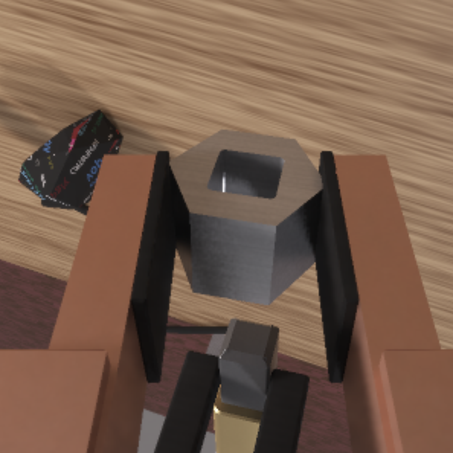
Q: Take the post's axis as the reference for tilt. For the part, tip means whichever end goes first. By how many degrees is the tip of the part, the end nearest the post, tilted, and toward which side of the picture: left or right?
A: 2° to the left
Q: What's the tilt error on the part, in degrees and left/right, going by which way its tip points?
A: 2° left
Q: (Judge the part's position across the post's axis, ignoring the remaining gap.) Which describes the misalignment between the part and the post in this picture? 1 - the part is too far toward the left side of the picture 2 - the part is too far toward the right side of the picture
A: 1
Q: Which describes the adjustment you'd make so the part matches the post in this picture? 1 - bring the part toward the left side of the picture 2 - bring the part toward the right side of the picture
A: 2
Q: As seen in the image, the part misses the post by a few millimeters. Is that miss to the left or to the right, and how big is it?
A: To the left, 1.6 mm
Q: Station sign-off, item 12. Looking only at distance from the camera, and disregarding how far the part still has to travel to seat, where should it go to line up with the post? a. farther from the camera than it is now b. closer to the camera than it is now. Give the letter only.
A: b
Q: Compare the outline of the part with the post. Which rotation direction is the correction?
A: Clockwise
